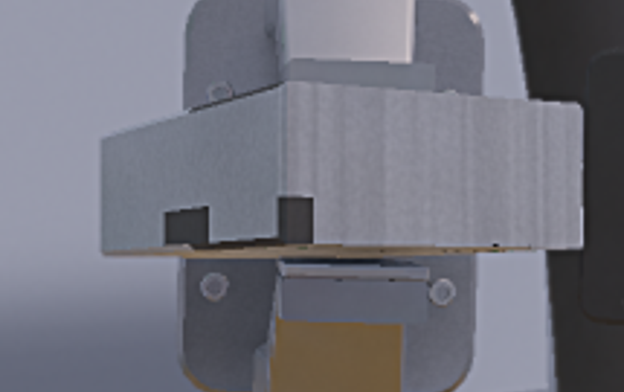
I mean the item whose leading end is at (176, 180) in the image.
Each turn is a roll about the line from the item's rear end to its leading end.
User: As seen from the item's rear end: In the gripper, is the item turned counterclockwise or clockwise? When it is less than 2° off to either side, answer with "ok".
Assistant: clockwise
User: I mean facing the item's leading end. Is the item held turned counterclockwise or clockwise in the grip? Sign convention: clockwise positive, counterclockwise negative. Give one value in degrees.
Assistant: -4
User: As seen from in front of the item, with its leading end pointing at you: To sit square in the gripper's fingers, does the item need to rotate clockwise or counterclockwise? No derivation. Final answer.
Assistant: clockwise
